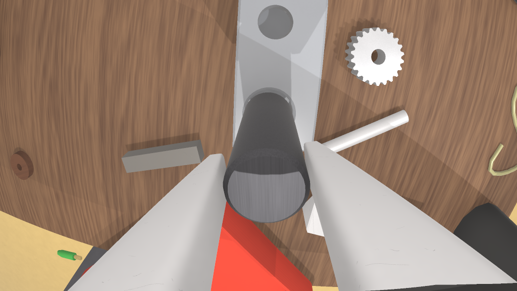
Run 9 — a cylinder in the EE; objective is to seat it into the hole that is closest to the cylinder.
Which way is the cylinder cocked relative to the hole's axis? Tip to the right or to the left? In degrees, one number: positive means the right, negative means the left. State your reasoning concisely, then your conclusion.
Tip at x=268, y=115
50 mm back along its center line: x=267, y=143
If it were straight, that would be at x=269, y=142
The difference has a component of 1.5 px to the left
At about 2.01 px/mm, that's 1.5 / 2.01 = 0.7 mm
Its back end leans asin(0.7 / 50) = 1° that way, so its tip points to the right
Answer: 1
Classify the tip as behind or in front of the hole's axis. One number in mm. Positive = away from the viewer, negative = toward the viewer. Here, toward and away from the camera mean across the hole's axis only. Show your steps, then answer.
Tip at x=268, y=115, hole at x=269, y=113
Gap along the axis ≈ 6.4 mm
Pushed straight in, it lands at x=268, y=112
Its miss has a component of 1.2 px toward the viewer
Scale that way ≈ 1.41 px/mm
Offset = 1.2 / 1.41 = 0.9 mm
Answer: -0.9
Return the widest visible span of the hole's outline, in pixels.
48 px
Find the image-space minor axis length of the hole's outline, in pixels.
46 px
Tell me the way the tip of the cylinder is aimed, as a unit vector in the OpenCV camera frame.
[0.04, -0.39, 0.92]
